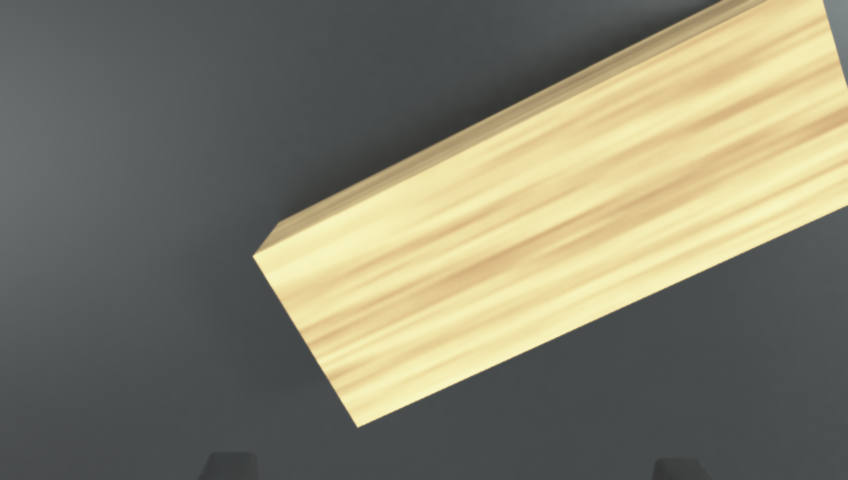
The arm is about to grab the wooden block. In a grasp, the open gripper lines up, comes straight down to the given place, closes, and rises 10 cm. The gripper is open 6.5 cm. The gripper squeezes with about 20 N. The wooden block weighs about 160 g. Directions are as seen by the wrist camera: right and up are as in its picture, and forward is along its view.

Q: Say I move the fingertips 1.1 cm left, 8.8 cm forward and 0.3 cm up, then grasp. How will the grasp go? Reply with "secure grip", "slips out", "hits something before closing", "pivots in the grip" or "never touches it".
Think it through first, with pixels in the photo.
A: Open fingertips: (298, 357) and (509, 361)
Their height above the table: 1.0 cm
Way in: clear.
The fingers overlap it by 2.3 cm from their tips.
They meet a corner or a slope.
That's too steep for friction to hold.
Answer: slips out

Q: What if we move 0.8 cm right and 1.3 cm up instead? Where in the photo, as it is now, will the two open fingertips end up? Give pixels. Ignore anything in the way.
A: (310, 396) and (701, 403)

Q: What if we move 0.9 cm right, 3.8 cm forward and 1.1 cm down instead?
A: (342, 459) and (627, 463)

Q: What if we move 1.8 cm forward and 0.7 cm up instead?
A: (283, 406) and (617, 412)

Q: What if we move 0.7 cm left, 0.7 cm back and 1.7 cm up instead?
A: (199, 379) and (623, 387)

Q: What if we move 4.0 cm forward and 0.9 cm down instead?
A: (305, 450) and (587, 454)
